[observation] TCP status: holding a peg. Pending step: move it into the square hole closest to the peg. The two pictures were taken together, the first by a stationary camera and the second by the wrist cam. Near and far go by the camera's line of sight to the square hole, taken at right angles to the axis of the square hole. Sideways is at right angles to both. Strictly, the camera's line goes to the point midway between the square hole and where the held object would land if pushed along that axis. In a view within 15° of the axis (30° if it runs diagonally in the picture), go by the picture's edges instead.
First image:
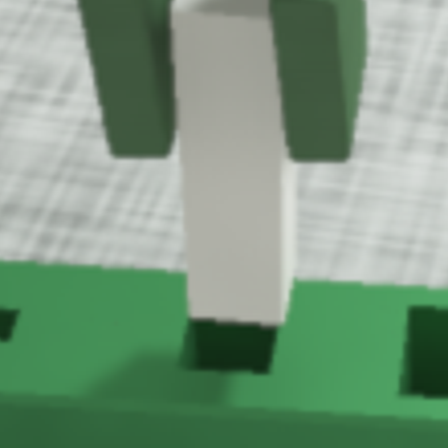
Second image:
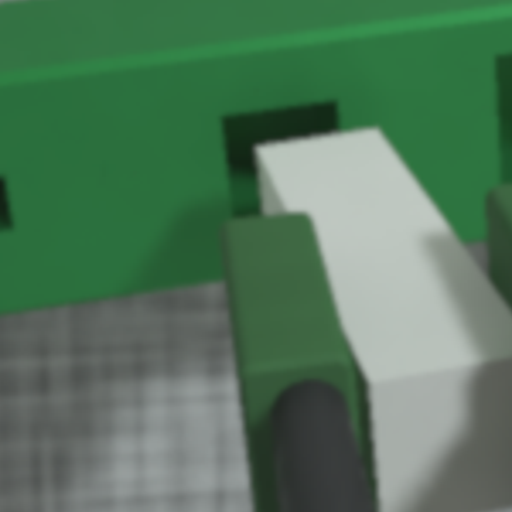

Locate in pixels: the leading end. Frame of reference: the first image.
(243, 288)
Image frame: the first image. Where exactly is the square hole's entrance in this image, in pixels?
(230, 338)
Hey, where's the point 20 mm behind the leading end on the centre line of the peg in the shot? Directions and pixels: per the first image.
(239, 181)
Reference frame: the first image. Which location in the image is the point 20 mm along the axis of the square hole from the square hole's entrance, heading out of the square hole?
(220, 238)
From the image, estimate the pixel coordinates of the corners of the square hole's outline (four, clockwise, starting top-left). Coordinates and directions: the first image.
(191, 303), (282, 309), (269, 374), (176, 368)
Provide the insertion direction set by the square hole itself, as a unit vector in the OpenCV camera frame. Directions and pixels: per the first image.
[-0.05, 0.69, 0.72]
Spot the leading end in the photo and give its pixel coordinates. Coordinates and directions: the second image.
(322, 194)
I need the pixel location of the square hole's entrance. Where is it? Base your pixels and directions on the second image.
(284, 162)
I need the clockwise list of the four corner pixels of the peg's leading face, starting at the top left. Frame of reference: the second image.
(256, 147), (376, 128), (385, 239), (268, 259)
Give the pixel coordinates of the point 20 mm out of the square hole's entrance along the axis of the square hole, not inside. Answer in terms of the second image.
(312, 232)
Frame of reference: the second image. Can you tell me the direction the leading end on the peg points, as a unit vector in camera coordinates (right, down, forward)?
[-0.19, -0.31, 0.93]
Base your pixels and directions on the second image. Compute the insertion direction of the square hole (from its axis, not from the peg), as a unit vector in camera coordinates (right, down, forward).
[-0.16, -0.32, 0.93]
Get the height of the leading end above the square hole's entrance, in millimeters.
11 mm
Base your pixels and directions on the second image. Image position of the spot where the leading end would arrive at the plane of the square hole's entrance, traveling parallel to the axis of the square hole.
(307, 159)
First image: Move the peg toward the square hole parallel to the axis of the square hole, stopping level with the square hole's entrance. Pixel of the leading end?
(247, 340)
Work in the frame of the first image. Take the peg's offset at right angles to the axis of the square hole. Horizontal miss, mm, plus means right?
3 mm
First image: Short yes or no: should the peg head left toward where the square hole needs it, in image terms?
Yes
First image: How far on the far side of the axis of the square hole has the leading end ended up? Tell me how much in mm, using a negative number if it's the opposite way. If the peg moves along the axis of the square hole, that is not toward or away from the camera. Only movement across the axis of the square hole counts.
-1
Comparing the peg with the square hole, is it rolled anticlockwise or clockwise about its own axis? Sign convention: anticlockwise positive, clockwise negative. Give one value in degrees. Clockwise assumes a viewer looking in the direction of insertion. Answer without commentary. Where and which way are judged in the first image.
0
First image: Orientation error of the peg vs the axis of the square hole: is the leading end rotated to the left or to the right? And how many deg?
Left, 2°
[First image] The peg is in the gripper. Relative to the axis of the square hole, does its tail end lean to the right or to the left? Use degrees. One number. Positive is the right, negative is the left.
2
